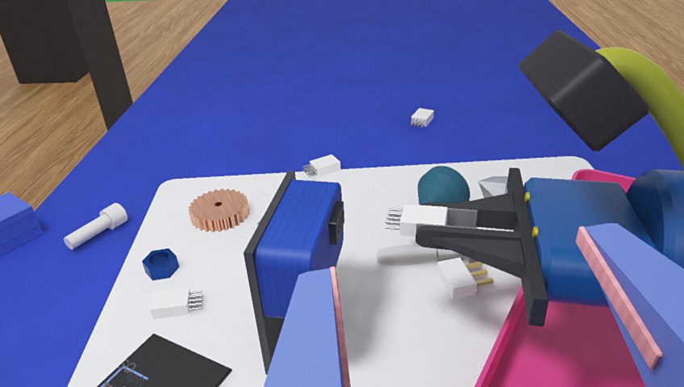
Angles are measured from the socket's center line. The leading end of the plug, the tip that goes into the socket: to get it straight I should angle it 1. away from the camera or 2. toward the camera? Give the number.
2
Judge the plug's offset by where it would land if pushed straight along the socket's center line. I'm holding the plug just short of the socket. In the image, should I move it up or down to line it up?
down
